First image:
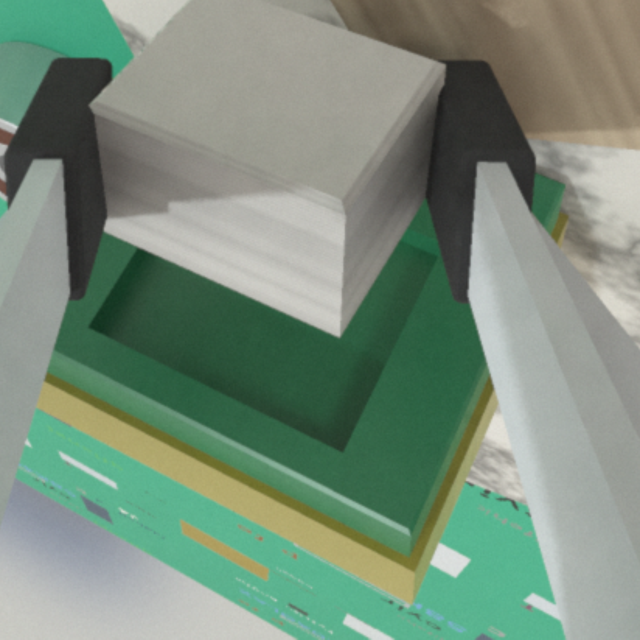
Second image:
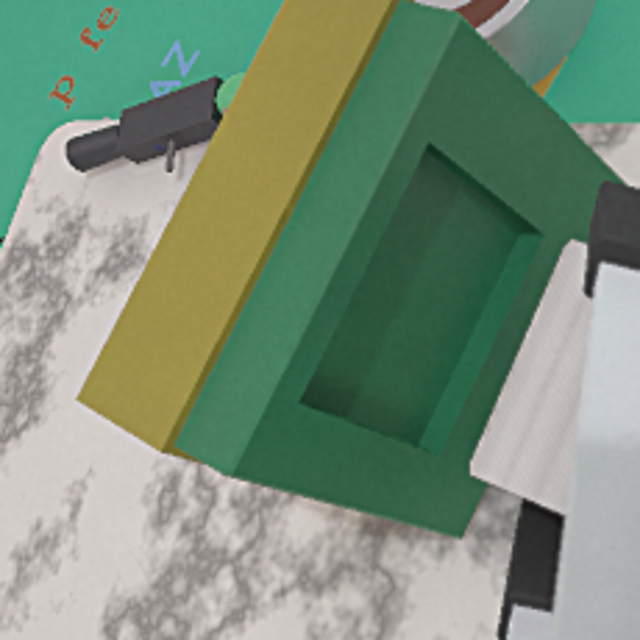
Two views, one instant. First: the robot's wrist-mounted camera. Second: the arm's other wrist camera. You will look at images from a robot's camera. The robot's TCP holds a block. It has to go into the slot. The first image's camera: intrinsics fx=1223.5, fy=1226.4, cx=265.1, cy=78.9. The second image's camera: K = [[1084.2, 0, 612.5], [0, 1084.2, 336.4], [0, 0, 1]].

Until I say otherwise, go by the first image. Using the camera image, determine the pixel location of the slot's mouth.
(267, 285)
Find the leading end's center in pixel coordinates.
(270, 214)
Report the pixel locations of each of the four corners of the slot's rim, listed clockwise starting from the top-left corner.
(203, 142), (444, 243), (343, 452), (87, 327)
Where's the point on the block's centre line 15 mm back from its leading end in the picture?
(269, 128)
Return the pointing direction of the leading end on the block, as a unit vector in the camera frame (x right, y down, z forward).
[0.01, 0.73, 0.68]
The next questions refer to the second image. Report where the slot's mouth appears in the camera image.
(434, 310)
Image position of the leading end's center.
(544, 374)
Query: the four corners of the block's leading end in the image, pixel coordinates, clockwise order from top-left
(564, 246), (607, 298), (527, 487), (469, 465)
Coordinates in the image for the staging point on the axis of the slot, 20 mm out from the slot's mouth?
(539, 354)
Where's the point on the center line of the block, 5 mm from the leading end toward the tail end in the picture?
(577, 387)
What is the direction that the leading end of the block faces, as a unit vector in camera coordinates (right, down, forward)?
[-0.89, -0.33, 0.30]
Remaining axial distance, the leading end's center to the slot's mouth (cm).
2.19 cm
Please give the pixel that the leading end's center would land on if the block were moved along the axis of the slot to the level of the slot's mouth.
(429, 325)
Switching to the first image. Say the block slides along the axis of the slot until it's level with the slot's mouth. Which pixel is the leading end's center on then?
(283, 289)
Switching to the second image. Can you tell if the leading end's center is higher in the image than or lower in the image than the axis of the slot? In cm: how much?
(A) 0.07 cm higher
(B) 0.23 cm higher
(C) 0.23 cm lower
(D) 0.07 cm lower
C
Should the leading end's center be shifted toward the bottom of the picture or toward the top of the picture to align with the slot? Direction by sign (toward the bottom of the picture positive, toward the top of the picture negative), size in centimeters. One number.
-0.23
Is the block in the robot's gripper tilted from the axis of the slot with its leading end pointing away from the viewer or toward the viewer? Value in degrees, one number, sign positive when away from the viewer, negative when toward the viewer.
-13.3
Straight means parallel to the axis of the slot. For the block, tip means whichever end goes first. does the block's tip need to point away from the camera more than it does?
yes
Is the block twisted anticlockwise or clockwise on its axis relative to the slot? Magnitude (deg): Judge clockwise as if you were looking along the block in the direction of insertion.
0.9 degrees clockwise
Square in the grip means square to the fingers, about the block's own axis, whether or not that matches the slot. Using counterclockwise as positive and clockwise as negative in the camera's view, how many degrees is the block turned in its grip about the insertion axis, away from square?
-28.9°
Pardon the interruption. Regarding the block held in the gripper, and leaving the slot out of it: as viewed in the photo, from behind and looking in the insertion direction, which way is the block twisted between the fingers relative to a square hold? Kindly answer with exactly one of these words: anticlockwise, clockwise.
clockwise
